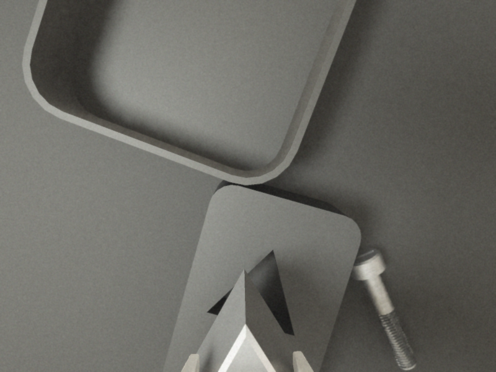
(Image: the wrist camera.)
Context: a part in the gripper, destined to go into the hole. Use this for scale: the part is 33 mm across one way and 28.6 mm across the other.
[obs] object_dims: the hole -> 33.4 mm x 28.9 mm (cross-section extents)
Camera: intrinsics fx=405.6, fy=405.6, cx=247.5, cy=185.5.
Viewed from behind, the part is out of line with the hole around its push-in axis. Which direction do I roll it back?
Clockwise
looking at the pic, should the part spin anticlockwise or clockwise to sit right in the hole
clockwise
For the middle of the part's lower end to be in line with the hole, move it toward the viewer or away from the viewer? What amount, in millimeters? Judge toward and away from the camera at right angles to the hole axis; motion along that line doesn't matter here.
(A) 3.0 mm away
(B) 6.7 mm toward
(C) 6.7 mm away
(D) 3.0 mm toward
D
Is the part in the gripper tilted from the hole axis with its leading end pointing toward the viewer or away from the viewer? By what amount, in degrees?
0 deg
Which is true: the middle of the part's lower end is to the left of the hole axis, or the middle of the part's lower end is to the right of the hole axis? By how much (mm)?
4.9 mm left
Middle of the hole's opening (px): [258, 299]
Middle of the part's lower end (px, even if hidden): [245, 323]
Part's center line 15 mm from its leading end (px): [245, 345]
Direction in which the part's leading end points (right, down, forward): [-0.02, -0.11, 0.99]
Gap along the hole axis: 11.9 mm
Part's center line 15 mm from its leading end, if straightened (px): [245, 345]
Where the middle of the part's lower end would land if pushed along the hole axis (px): [245, 308]
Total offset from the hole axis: 5.8 mm
